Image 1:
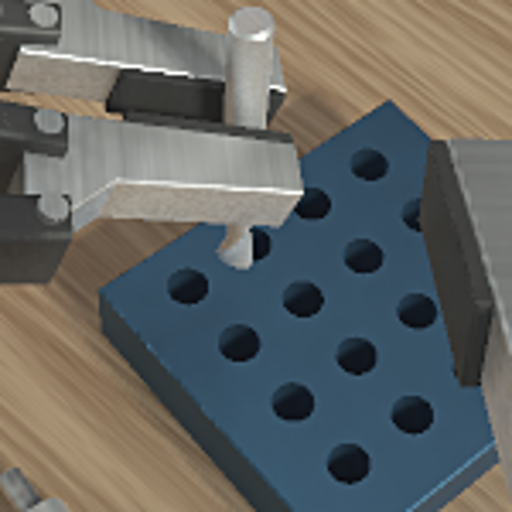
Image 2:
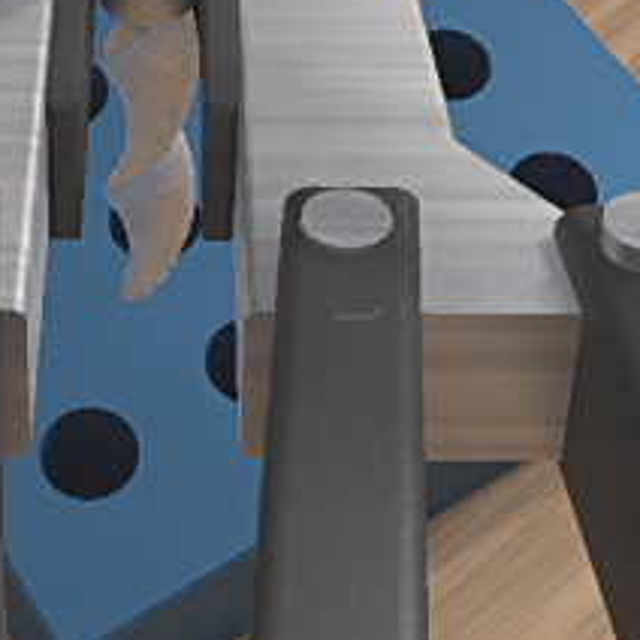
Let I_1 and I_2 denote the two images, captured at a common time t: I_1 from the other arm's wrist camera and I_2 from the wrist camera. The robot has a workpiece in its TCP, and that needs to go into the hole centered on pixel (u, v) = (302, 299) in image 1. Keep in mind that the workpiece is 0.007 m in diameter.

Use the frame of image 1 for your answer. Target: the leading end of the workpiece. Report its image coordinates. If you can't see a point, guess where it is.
(233, 259)

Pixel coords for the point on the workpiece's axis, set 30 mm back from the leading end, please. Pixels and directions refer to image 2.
(148, 48)

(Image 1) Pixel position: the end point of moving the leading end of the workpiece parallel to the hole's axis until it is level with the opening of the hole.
(230, 304)

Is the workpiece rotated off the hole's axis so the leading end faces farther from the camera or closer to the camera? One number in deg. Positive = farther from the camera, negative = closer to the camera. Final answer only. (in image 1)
0

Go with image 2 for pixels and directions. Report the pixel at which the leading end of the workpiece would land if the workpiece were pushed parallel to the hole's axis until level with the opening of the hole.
(148, 366)

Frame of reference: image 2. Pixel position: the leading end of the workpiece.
(149, 268)

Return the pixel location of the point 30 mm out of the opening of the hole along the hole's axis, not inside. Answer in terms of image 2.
(155, 23)

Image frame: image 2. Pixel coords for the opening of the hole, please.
(154, 220)

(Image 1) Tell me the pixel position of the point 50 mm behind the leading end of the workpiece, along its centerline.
(246, 90)

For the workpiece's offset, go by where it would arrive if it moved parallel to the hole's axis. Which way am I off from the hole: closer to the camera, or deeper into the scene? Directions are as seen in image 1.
Closer to the camera.

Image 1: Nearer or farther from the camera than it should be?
nearer

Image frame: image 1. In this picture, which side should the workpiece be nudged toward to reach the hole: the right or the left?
It should be nudged toward the right.

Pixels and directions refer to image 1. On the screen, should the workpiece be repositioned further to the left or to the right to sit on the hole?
It should be repositioned further to the right.

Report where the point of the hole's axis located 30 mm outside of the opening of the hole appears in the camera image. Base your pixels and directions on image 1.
(315, 215)
